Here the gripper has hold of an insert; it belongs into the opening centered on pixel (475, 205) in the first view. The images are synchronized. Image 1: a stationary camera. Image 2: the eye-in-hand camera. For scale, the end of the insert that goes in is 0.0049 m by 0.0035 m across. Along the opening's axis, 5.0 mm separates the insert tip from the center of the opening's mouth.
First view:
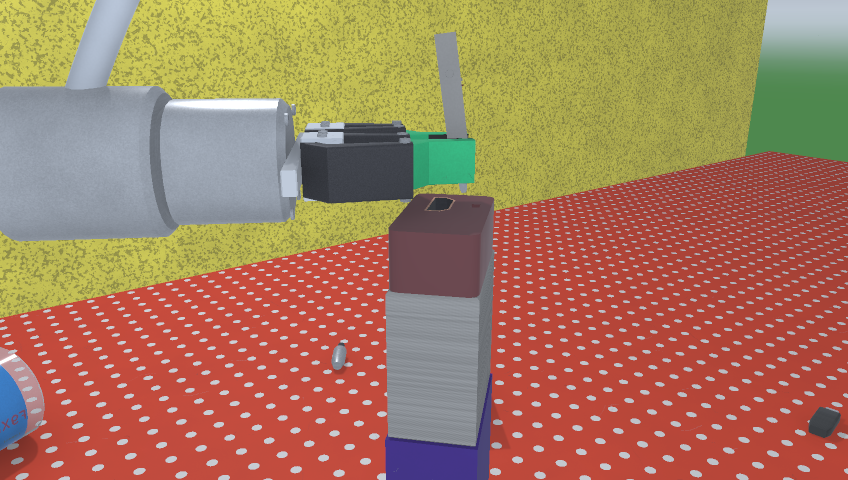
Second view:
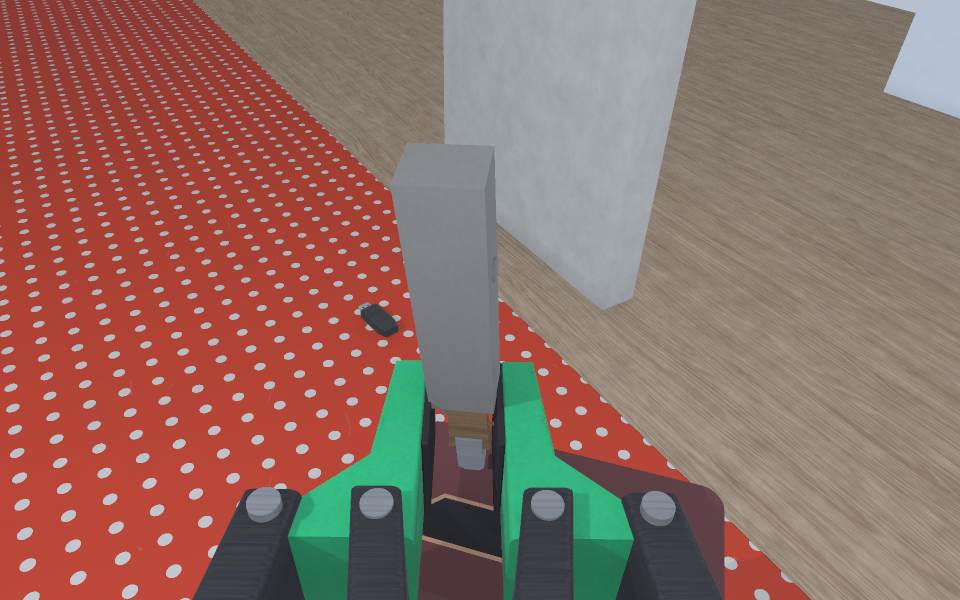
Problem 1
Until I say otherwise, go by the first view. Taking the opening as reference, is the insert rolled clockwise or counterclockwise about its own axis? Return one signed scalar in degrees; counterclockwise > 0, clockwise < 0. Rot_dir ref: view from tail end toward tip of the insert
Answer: 8
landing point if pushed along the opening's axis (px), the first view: (463, 203)
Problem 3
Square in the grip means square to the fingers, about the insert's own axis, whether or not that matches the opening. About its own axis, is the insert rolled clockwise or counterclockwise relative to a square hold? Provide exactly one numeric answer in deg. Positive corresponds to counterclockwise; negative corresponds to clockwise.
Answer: -8
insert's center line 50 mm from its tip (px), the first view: (450, 79)
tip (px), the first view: (463, 192)
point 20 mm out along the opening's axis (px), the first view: (476, 161)
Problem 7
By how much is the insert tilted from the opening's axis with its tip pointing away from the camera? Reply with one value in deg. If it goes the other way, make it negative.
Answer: -3
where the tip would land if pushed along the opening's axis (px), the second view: (472, 481)
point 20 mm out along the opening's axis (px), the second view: (504, 395)
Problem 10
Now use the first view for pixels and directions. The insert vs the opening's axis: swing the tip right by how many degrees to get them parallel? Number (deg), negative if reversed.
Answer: -8
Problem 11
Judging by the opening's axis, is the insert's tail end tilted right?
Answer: no
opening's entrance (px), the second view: (499, 463)
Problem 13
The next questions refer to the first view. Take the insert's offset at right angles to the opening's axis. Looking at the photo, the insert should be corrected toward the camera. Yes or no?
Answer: Yes
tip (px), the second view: (472, 465)
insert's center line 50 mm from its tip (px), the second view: (454, 279)
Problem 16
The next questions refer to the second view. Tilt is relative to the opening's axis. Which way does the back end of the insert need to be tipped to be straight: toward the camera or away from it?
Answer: The back end needs to be tipped away from the camera.
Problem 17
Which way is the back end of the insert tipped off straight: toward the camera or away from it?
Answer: The back end is tipped toward the camera.
